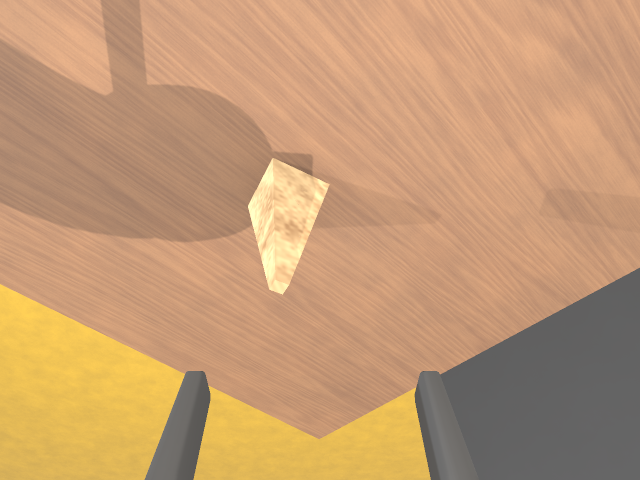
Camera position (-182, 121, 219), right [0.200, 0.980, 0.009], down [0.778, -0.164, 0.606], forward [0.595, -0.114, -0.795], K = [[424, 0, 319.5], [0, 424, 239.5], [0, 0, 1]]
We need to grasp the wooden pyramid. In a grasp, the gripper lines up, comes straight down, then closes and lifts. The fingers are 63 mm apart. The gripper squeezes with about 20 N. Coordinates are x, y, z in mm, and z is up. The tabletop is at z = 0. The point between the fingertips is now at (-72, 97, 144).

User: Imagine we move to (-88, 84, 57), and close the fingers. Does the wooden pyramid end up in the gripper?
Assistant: No.

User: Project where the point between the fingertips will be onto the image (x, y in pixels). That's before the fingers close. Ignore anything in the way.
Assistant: (278, 196)

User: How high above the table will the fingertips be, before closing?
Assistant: 57 mm

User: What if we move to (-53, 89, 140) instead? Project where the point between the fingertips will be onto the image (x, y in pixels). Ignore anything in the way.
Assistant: (301, 408)

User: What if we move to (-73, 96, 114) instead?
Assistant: (310, 307)

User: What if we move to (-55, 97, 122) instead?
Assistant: (323, 358)

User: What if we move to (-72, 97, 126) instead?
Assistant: (313, 337)

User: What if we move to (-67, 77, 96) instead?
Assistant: (266, 292)

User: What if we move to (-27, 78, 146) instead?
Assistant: (288, 464)

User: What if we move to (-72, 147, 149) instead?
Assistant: (488, 376)

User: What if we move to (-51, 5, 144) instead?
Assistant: (73, 451)
